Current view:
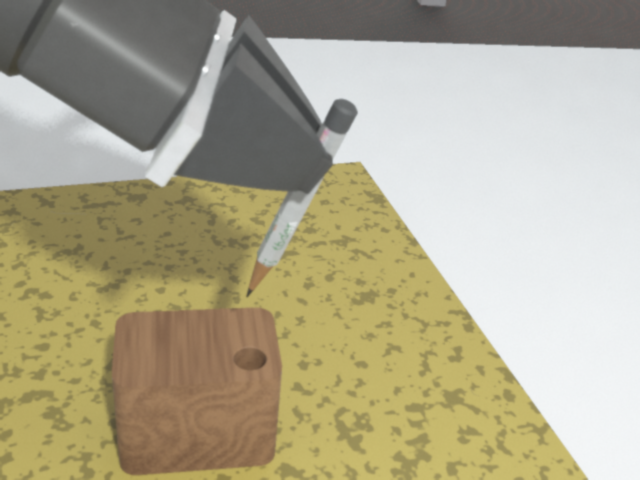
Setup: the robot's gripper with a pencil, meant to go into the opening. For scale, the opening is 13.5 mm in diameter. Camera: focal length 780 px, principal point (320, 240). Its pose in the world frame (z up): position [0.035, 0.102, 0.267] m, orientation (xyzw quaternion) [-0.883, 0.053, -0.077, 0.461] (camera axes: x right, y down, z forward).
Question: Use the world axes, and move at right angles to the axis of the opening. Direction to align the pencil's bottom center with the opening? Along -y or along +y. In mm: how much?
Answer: 4 mm -y

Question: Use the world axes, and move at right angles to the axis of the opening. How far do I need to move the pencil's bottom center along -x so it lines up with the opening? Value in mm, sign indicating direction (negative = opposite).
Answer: -2

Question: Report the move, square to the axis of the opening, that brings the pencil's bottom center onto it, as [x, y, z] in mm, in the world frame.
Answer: [1.9, -4.1, 0.0]

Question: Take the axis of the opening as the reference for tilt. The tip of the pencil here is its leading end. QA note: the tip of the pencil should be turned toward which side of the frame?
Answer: Right

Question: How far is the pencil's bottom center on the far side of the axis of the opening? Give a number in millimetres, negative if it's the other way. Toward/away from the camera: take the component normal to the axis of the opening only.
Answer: +4

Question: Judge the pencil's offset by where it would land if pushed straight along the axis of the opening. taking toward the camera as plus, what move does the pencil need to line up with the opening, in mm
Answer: +4 mm

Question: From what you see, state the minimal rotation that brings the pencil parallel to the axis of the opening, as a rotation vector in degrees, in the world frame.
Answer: [-7, -18, 0]

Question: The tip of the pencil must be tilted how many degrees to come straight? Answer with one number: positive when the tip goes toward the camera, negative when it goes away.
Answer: +5°

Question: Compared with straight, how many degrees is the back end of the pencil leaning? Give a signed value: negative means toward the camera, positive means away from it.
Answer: -5°

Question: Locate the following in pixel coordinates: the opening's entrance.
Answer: (250, 358)

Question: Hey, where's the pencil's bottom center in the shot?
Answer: (247, 296)

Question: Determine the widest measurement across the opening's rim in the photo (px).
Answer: 33

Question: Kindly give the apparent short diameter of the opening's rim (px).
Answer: 23

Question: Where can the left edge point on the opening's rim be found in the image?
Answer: (233, 357)

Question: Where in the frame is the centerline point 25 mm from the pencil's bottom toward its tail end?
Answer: (270, 251)

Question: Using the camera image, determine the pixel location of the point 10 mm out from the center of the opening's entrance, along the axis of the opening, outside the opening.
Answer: (251, 339)

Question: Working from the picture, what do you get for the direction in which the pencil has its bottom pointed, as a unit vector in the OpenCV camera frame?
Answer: [-0.40, 0.72, 0.57]

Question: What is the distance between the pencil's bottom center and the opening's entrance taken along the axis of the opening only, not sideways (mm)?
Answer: 29

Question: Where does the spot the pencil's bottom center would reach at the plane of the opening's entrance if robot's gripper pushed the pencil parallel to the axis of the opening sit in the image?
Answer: (244, 351)

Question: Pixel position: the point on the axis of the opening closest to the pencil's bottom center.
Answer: (252, 303)

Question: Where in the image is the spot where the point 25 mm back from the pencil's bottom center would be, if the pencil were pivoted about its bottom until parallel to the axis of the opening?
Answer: (249, 244)
